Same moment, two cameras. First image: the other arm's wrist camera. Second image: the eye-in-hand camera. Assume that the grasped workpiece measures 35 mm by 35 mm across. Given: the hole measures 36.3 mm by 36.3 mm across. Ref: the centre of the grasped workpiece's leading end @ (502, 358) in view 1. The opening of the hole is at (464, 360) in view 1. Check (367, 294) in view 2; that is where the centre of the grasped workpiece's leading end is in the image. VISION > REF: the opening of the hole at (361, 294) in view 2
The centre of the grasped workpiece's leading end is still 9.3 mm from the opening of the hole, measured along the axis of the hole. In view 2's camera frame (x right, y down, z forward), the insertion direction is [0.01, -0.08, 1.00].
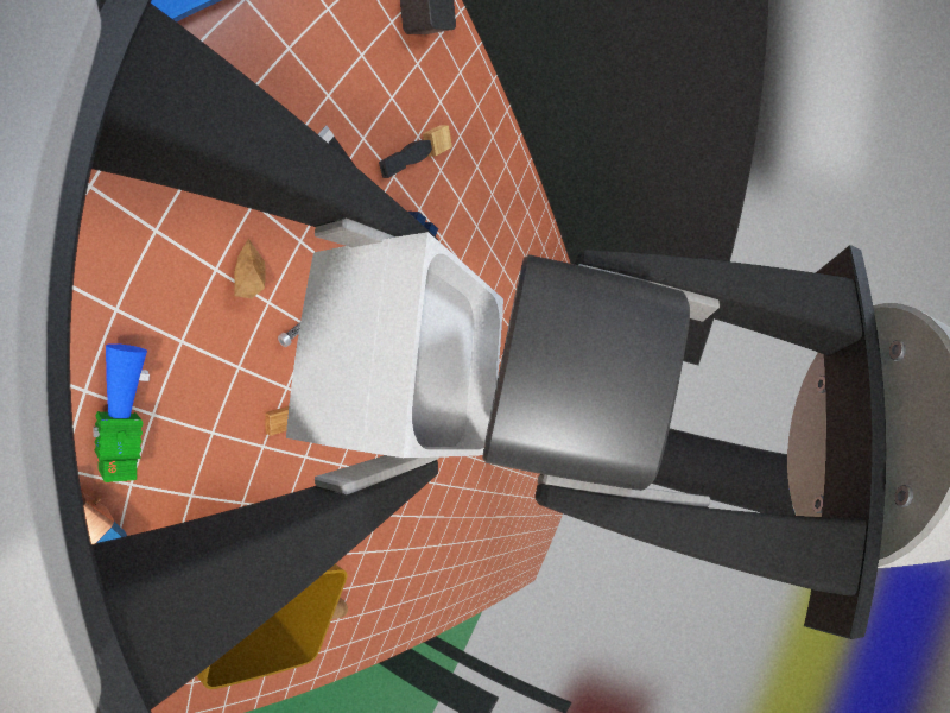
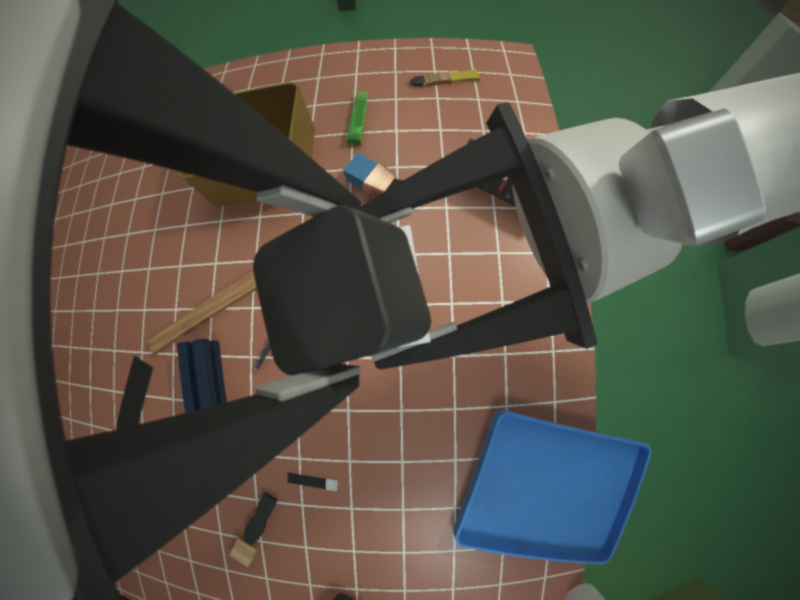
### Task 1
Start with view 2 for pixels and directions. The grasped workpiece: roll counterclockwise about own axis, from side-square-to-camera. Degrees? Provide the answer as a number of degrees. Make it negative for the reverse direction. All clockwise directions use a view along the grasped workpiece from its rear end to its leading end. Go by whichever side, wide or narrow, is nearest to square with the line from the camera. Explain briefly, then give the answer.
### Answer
Across its leading end, its midline runs from (353, 242) to (382, 348)
Square to the camera, that would run from (368, 239) to (367, 349)
So it's rolled about 18° counterclockwise
=> 18
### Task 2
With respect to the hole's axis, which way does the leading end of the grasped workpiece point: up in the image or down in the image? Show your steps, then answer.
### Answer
Leading end at (367, 294)
20 mm back along its center line: (329, 294)
If it were straight, that would be at (360, 299)
The difference has a component of 4.8 px up in the image
At about 3.99 px/mm, that's 4.8 / 3.99 = 1.2 mm
Its rear end leans asin(1.2 / 20) = 3° that way, so its leading end points down in the image
=> Down
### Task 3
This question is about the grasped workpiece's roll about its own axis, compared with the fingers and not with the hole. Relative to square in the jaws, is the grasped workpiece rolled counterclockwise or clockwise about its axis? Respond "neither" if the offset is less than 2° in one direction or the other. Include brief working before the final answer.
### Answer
Across its leading end, its midline runs from (353, 242) to (382, 348)
Square in the fingers, that would run from (368, 239) to (367, 349)
So it's rolled about 18° counterclockwise
=> Counterclockwise
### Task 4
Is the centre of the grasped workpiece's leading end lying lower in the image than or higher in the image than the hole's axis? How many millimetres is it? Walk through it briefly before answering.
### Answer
Leading end at (367, 294), hole at (361, 294)
Gap along the axis ≈ 9.3 mm
Pushed straight in, it lands at (370, 292)
Its miss has a component of 1.7 px up in the image
Scale that way ≈ 3.05 px/mm
Offset = 1.7 / 3.05 = 0.6 mm
=> Higher, 0.6 mm
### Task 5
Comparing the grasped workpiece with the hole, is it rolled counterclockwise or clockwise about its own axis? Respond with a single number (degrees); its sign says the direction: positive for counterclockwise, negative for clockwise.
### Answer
8
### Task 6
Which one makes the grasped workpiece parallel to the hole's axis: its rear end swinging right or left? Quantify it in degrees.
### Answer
Right, 23°
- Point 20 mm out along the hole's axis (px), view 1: (561, 361)
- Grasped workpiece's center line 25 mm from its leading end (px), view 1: (627, 384)
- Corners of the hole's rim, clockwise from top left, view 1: (430, 241), (501, 302), (490, 449), (408, 449)
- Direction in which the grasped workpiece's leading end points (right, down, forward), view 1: [-0.98, -0.20, 0.05]
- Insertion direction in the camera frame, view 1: [-0.91, 0.00, 0.41]
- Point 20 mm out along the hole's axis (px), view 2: (353, 298)
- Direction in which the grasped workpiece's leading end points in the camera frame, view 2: [0.40, -0.01, 0.92]
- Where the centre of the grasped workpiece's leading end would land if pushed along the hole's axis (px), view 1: (458, 358)
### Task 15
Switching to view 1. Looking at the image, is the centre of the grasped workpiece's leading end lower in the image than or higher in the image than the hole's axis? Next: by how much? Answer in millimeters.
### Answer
Higher, 0.5 mm
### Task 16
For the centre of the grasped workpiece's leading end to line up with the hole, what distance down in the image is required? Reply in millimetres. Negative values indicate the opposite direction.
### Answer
0.5
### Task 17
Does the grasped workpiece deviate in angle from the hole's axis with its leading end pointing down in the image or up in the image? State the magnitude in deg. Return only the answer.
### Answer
Up, 11°
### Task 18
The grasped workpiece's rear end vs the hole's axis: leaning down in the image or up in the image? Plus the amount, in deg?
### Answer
Down, 11°
